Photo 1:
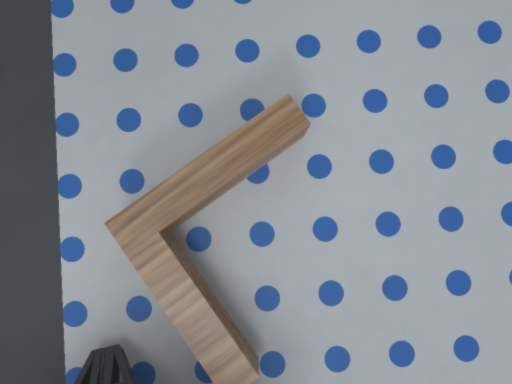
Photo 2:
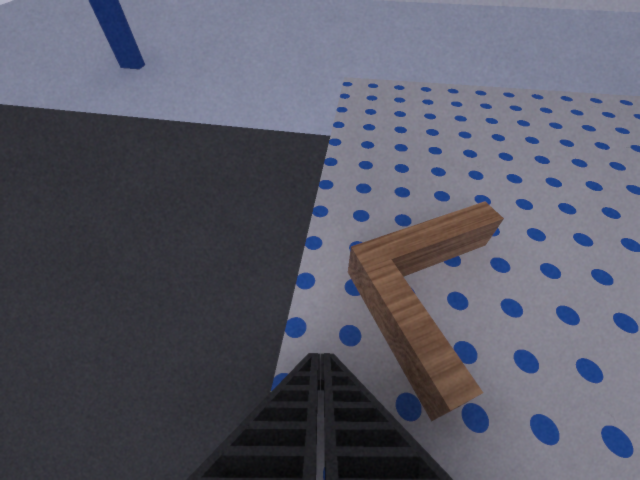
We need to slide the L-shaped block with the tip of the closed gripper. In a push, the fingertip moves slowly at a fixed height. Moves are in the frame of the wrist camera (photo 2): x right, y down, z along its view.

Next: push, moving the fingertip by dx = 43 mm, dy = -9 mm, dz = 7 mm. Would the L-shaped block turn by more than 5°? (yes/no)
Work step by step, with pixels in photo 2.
The push goes from (320, 358) to (410, 333).
In photo 2, it goes mostly right.
The center of mass is at (418, 279). Projected to the push's height, it's at (415, 286).
The push's line passes below the center of mass.
Pushing right, below the center of mass, turns it counterclockwise.
Answer: yes
